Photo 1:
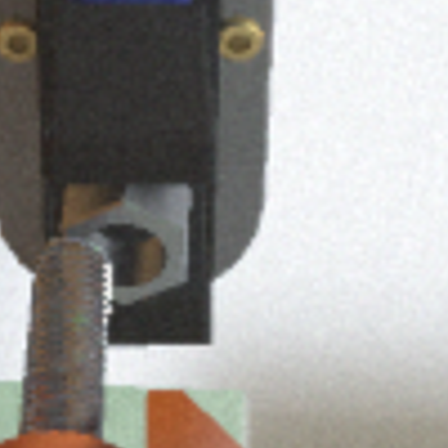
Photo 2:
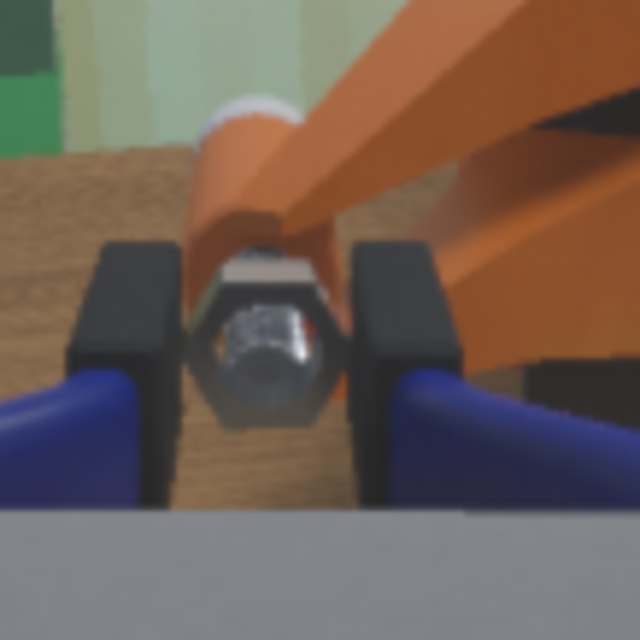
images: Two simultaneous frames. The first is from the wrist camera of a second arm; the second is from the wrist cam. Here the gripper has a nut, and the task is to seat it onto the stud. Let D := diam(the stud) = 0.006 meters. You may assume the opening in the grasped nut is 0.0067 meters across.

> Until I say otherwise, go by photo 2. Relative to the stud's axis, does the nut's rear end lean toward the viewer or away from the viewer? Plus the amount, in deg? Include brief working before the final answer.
If it were straight, the nut would be seen about 19° from end-on
It's seen about 17° from end-on
Its rear end leans 19 - 17 = 2° toward the viewer, so its leading end points away from the viewer
Answer: toward, 2°
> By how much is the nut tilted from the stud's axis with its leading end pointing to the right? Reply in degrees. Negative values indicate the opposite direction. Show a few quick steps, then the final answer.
Leading end at (263, 332)
10 mm back along its center line: (271, 380)
If it were straight, that would be at (265, 388)
The difference has a component of 6.1 px to the right
At about 16.84 px/mm, that's 6.1 / 16.84 = 0.4 mm
Its rear end leans asin(0.4 / 10) = 2° that way, so its leading end points to the left
Answer: -2
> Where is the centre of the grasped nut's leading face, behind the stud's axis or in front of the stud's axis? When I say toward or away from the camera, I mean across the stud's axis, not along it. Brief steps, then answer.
Photo 2: leading end at (263, 332), stud at (265, 383)
Photo 1: leading end at (124, 255), stud at (71, 264)
Let g be the gap along the axis, d the offset away from photo 2's camera, and s the offset to the right in photo 2
s ≈ 0.0 mm
In photo 2 it looks -3.3 mm out along the axis: 0.36 g + 0.93 d = -3.3
In photo 1 it looks 0.9 mm out along the axis: 0.66 g - 0.02 d + 0.75 s = 0.9
Solving: g = 1.2 mm, d = -4.0 mm
Answer: in front
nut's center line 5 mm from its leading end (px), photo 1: (128, 213)
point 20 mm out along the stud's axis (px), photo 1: (82, 109)
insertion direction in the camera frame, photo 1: [0.01, 0.61, -0.80]
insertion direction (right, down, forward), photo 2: [-0.02, -0.20, 0.98]
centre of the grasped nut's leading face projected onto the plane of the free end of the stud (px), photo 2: (263, 326)
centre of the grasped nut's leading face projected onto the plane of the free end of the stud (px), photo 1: (123, 266)
